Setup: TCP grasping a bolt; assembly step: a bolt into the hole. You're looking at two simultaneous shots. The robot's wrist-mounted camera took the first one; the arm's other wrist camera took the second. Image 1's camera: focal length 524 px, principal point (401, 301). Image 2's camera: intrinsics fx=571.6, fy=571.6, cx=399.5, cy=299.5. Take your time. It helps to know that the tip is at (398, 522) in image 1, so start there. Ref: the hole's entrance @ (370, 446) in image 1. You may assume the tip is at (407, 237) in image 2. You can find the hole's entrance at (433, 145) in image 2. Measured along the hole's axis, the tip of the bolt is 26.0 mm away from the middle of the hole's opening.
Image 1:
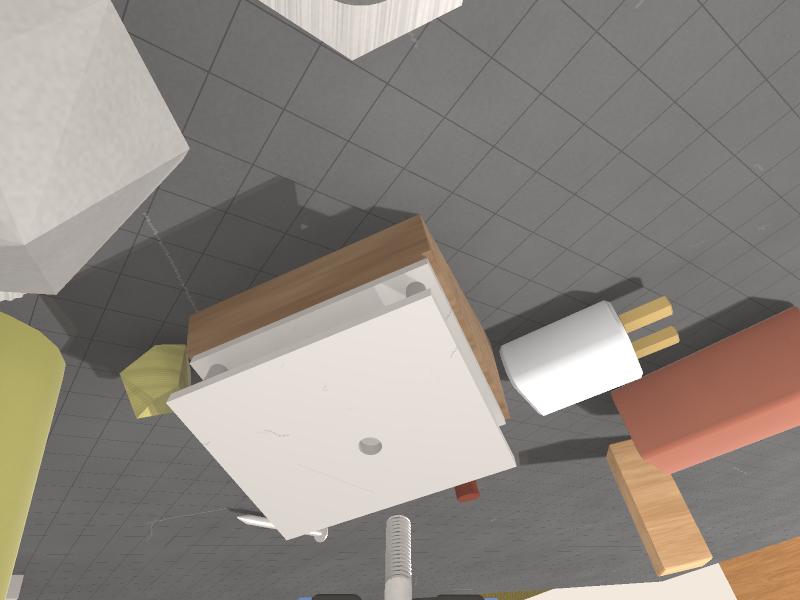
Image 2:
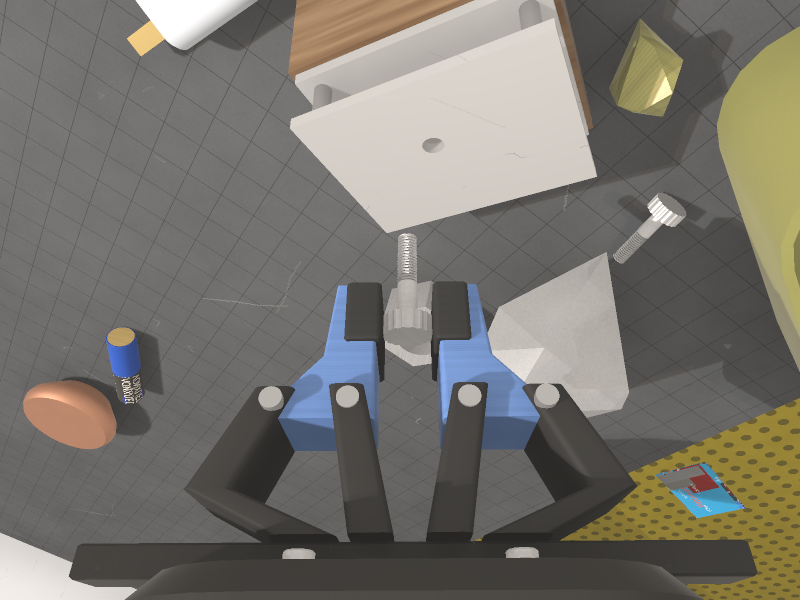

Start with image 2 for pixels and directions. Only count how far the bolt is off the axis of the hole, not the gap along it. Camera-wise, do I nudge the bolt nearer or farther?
nearer

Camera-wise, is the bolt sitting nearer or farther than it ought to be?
farther

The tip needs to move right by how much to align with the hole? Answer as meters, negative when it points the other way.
0.0073

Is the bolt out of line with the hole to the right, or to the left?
left

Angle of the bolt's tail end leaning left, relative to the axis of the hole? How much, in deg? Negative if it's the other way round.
0

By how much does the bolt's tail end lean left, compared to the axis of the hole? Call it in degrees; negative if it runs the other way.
0
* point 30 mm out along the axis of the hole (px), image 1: (362, 555)
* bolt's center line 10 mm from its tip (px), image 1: (398, 568)
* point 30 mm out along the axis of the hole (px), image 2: (436, 240)
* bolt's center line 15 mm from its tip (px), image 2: (407, 290)
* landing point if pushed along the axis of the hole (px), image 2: (406, 157)
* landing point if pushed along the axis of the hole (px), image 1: (398, 431)

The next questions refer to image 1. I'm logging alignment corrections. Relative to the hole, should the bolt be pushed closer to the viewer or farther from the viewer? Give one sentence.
It should be pushed farther from the viewer.

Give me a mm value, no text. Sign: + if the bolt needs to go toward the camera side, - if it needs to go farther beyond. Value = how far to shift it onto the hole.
-5.1
